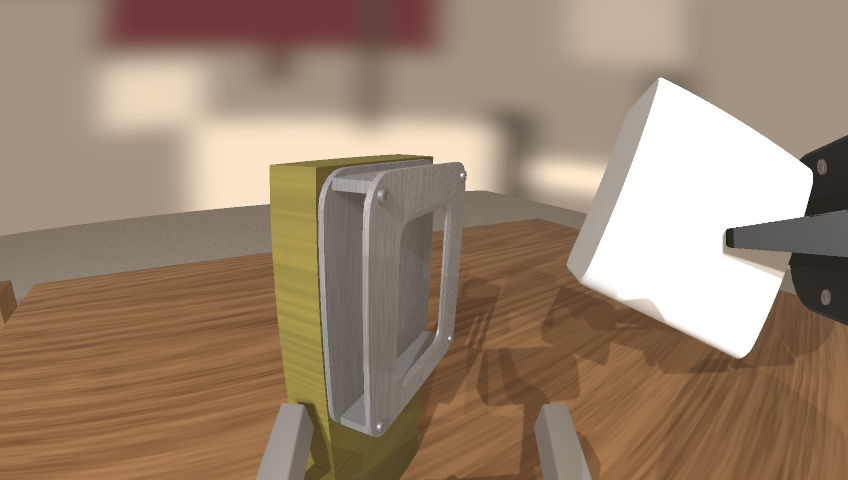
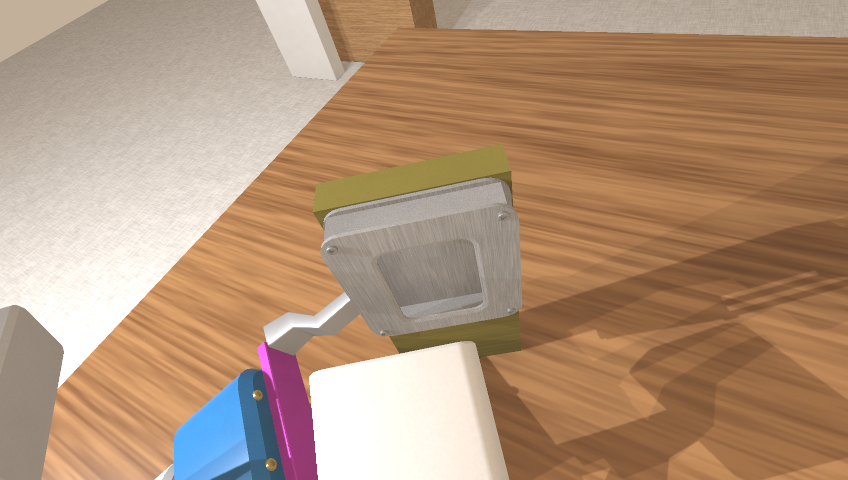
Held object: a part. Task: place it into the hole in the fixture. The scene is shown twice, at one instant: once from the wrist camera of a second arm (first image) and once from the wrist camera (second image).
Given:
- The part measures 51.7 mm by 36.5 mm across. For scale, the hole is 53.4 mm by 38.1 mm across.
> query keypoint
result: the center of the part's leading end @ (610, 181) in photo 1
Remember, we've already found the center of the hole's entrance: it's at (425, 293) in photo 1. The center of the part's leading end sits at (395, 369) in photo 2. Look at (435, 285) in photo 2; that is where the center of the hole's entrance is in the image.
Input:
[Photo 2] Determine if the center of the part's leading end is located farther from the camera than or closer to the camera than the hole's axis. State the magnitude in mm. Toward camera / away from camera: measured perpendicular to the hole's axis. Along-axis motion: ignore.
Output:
Closer, 41.2 mm

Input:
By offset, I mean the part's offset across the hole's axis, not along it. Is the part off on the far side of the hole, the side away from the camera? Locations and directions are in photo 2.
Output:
No

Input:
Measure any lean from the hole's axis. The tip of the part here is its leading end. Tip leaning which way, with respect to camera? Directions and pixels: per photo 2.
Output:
Toward the camera.

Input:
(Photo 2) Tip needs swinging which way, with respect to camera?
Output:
Away from the camera.

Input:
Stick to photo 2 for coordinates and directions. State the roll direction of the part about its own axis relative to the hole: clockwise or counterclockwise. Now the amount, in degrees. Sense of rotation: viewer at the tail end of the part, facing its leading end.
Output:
Clockwise, 12 deg

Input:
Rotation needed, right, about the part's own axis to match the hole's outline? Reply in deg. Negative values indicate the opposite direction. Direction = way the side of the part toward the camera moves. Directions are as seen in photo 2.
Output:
-12

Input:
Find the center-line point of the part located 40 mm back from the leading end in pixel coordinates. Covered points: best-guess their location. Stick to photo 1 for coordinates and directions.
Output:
(732, 245)

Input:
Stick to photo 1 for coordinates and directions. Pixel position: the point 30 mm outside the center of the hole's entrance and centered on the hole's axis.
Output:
(515, 311)

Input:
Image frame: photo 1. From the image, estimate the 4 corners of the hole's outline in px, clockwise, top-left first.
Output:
(403, 225), (450, 204), (440, 338), (398, 389)

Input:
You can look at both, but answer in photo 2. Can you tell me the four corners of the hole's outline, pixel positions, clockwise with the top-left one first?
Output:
(373, 257), (472, 238), (485, 308), (406, 322)

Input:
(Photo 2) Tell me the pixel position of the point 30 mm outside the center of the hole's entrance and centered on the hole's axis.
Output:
(442, 352)

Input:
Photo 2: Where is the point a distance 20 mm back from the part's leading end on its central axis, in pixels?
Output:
(409, 452)

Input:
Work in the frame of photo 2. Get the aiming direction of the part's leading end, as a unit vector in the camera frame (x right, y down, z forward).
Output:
[-0.20, -0.90, 0.39]

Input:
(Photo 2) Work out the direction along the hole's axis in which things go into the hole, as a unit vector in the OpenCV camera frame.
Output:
[-0.08, -0.77, 0.64]

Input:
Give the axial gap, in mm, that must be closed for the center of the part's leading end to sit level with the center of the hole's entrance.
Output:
51.9 mm

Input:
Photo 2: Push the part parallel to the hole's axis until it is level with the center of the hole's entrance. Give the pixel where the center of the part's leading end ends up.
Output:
(389, 223)

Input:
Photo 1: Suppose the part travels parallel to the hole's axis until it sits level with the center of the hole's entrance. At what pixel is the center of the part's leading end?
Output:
(422, 161)

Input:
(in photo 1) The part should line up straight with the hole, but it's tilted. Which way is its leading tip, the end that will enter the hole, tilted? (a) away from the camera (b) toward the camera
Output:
b

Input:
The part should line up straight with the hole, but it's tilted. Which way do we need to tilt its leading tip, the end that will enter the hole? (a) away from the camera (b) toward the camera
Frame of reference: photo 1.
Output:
a

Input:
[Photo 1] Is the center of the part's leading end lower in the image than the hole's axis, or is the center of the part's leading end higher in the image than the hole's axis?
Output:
Higher

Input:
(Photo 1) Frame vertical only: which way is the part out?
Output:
Toward the top
